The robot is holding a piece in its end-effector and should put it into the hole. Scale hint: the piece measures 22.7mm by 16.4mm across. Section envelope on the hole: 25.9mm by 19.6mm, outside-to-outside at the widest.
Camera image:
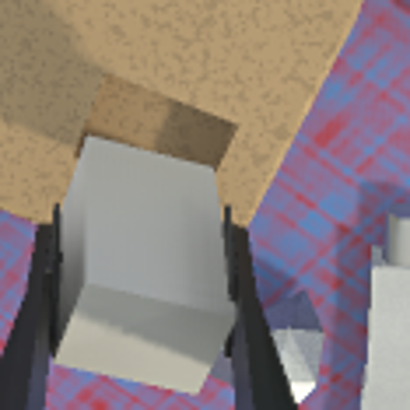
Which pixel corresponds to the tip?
x=136, y=189

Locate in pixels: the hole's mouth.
x=153, y=141

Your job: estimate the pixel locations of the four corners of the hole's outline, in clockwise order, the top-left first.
x=105, y=71, x=239, y=124, x=199, y=207, x=72, y=157

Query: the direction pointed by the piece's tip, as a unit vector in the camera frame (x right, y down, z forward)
[0.00, -0.57, 0.82]

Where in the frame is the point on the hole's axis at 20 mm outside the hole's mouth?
x=136, y=199

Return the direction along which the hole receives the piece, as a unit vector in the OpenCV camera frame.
[0.18, -0.52, 0.84]

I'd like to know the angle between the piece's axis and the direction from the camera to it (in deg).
36 degrees

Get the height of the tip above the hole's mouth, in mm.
13.7 mm

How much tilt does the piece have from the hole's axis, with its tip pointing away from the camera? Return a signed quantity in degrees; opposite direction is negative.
-1

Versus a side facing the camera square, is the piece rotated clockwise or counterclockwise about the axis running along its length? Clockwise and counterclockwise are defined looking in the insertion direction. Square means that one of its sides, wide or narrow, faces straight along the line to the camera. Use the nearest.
clockwise

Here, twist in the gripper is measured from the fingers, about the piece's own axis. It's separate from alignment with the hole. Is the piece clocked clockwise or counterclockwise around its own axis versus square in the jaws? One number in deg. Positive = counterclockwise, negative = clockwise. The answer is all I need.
-18

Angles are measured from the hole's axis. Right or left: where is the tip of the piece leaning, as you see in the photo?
left

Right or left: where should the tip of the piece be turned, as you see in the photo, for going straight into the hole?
right

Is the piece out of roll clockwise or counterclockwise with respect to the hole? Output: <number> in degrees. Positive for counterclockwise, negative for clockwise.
1

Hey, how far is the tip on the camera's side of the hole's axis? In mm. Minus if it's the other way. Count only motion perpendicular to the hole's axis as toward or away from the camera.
-2.2

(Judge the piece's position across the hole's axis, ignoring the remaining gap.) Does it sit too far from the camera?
Yes.

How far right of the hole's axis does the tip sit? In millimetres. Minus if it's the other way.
-0.6
